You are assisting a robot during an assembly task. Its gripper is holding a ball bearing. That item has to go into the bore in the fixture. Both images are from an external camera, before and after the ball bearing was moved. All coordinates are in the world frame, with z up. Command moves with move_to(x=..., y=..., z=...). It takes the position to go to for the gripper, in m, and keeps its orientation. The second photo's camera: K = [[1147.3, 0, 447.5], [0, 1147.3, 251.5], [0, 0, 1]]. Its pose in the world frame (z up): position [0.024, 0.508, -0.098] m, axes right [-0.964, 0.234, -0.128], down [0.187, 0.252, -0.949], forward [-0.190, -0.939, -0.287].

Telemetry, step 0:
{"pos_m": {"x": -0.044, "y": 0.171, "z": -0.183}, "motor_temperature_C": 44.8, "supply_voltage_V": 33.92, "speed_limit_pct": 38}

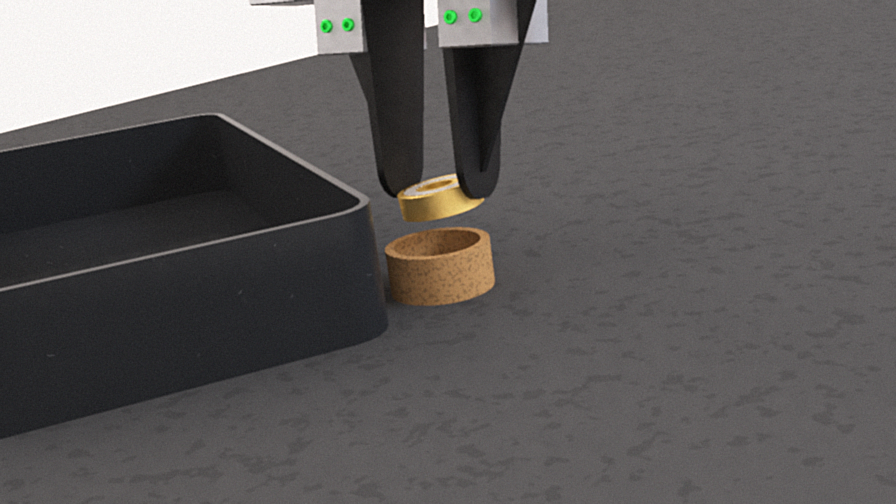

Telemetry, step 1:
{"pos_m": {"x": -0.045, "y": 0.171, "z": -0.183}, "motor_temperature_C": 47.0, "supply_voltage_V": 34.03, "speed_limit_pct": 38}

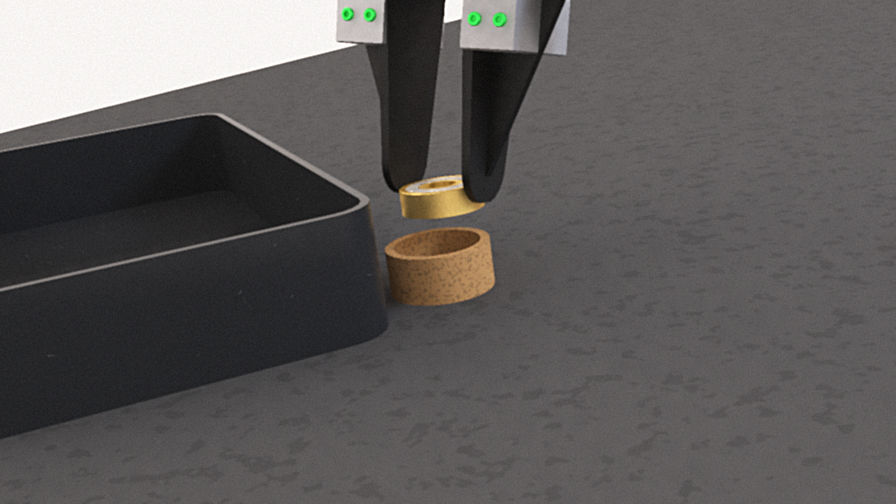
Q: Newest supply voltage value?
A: 34.03 V
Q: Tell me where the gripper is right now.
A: {"x": -0.045, "y": 0.171, "z": -0.183}
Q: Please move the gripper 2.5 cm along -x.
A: move_to(x=-0.070, y=0.171, z=-0.183)
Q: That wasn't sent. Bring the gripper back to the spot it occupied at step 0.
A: move_to(x=-0.044, y=0.171, z=-0.183)
